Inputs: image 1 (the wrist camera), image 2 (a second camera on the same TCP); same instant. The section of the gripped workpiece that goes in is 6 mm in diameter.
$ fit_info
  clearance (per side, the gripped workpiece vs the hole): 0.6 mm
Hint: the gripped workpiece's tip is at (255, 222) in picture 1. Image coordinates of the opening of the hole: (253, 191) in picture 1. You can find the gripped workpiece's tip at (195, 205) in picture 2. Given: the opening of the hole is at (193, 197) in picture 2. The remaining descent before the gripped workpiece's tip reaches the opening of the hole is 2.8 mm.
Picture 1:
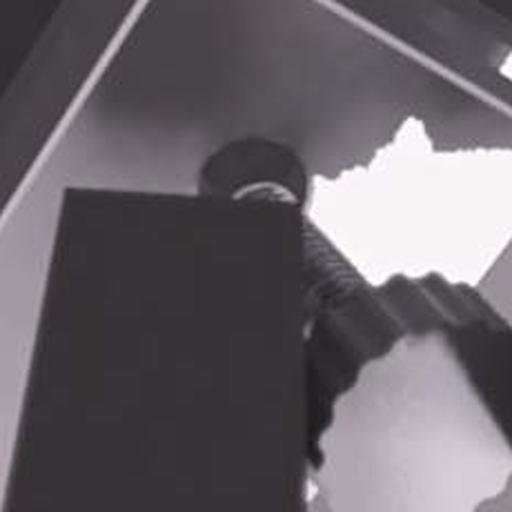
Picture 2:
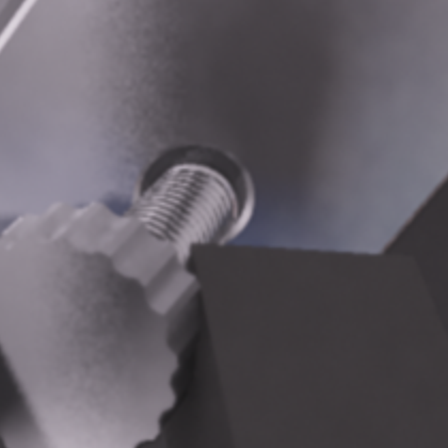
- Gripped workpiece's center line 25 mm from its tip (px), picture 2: (57, 355)
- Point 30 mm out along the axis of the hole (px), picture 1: (294, 442)
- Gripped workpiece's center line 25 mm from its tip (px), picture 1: (434, 430)
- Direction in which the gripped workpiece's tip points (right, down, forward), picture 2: [0.40, -0.43, 0.81]
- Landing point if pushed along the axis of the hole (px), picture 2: (195, 187)
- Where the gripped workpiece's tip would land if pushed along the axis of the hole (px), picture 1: (252, 202)

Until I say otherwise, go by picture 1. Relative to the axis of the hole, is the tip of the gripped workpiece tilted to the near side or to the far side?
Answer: Near side

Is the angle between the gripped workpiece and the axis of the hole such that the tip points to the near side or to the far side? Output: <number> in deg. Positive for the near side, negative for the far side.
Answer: 6
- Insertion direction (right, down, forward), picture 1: [-0.10, -0.54, 0.84]
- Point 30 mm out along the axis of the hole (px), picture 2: (200, 423)
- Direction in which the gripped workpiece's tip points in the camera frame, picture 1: [-0.42, -0.53, 0.73]

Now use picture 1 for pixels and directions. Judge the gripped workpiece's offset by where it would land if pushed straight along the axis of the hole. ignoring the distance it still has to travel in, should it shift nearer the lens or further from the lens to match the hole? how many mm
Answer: nearer the lens, 0.7 mm
